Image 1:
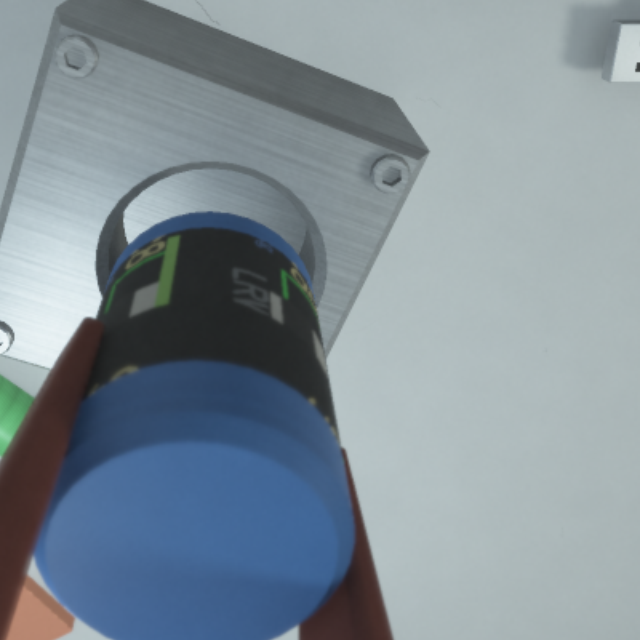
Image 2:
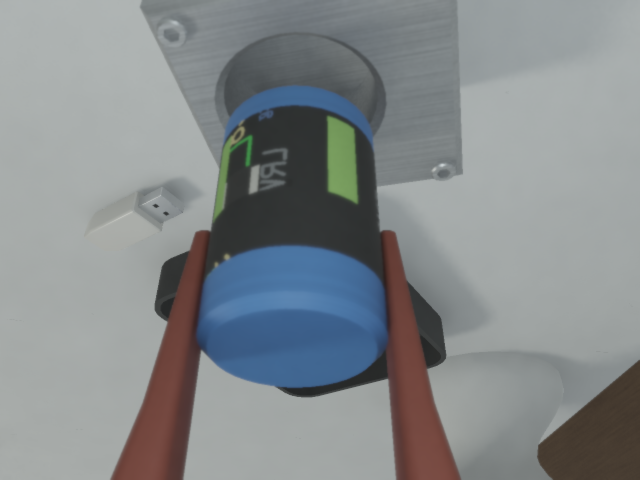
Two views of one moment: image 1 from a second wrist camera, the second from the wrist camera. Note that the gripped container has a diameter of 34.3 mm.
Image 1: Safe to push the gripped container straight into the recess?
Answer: Yes. It's lined up and straight, so push it straight in.
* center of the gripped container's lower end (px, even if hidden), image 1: (211, 301)
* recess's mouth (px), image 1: (212, 271)
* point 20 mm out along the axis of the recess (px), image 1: (207, 329)
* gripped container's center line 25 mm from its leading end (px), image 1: (204, 390)
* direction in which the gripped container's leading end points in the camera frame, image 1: [-0.04, -0.42, 0.91]
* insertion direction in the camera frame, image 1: [-0.03, -0.42, 0.91]
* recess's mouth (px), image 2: (300, 107)
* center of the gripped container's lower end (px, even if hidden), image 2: (299, 139)
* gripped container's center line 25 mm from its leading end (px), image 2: (296, 223)
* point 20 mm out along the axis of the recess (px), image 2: (299, 166)
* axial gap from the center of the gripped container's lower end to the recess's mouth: 11 mm
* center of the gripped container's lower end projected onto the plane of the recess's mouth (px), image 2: (300, 107)
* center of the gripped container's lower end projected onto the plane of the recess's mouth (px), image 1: (213, 270)
